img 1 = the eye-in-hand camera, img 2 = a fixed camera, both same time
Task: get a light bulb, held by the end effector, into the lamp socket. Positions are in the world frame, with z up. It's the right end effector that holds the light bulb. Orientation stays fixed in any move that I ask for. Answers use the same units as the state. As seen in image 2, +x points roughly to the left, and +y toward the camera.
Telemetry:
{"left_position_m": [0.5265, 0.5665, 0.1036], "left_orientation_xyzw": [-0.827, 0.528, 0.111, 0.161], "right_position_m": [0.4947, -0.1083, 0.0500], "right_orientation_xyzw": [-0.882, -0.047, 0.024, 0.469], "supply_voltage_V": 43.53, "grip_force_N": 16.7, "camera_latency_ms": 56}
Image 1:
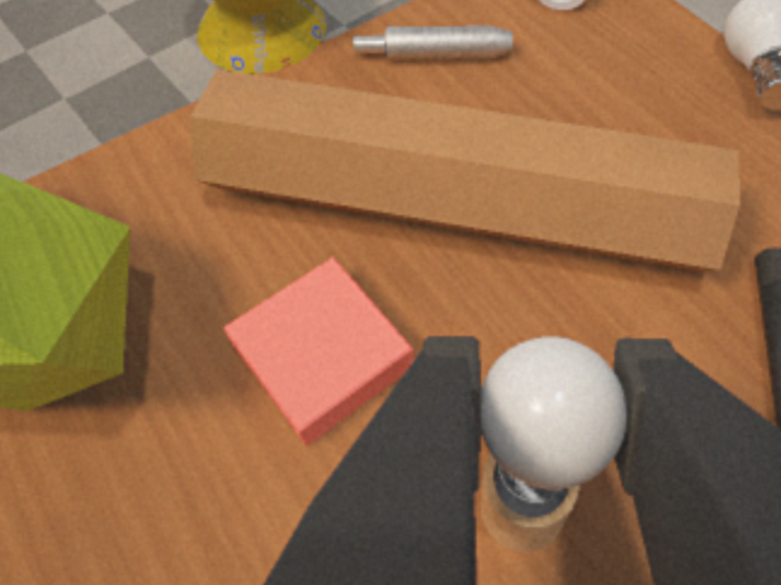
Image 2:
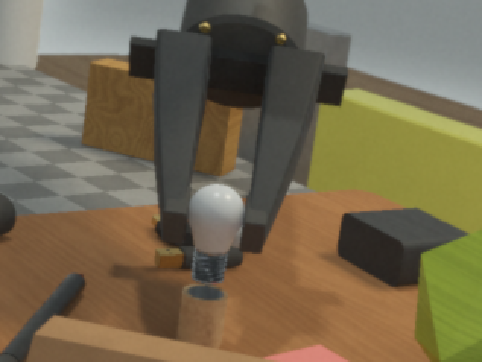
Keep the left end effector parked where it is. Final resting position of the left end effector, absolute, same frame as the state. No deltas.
[0.5265, 0.5665, 0.1036]
